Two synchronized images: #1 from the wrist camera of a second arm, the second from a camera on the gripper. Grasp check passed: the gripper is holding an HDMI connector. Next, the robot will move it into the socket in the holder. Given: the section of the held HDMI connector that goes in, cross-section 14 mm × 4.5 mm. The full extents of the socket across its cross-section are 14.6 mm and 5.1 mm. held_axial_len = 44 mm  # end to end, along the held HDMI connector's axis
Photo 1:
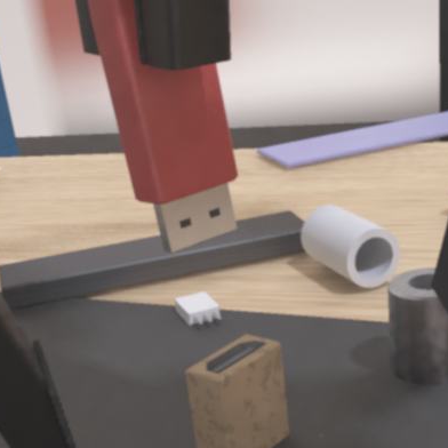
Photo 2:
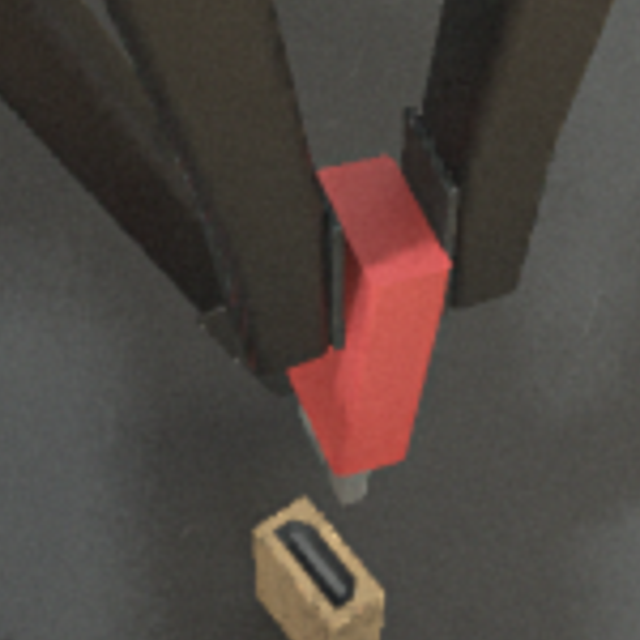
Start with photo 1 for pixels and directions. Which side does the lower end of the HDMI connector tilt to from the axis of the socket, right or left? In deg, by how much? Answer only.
5 deg right

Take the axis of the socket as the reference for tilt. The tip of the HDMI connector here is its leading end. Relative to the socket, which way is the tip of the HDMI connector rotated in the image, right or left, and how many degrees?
Right, 5 degrees

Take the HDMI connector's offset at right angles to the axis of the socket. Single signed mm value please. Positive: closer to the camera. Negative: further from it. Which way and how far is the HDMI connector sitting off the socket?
-1

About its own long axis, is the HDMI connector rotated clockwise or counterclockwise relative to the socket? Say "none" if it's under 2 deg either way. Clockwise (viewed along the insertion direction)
clockwise

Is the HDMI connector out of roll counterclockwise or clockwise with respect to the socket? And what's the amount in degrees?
15 deg clockwise

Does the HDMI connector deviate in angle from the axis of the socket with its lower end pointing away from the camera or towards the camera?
towards

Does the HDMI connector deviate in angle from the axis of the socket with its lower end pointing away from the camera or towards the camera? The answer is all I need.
towards

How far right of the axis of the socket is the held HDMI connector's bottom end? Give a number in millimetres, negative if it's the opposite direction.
-4

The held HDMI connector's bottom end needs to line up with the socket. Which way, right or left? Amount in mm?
4 mm right

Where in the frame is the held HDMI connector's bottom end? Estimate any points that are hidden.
[198, 240]

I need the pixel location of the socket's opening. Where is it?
[233, 355]

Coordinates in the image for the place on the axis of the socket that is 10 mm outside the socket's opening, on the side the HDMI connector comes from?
[227, 306]

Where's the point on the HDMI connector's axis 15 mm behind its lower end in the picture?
[180, 155]

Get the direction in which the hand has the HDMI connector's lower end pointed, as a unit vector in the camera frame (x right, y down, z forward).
[0.19, 0.89, 0.42]

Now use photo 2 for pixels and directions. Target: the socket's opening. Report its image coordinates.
[318, 560]

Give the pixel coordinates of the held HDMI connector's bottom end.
[337, 456]

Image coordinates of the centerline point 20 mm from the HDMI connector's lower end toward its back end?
[355, 360]

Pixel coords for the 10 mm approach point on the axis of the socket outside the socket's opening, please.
[320, 526]

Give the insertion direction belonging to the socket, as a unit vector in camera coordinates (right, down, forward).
[-0.03, 0.53, 0.85]

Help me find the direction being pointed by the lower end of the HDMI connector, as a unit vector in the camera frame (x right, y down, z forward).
[-0.11, 0.59, 0.80]

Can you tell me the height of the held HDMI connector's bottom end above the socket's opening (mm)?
23

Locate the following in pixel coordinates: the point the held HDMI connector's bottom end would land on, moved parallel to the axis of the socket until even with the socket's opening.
[332, 538]

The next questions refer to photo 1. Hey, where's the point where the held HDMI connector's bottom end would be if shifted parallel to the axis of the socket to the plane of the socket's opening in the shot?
[214, 355]

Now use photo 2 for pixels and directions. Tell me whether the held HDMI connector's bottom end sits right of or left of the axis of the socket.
right

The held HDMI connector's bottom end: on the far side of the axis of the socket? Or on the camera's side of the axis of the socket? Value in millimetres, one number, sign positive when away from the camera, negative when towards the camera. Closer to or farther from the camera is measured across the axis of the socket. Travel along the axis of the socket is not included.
3
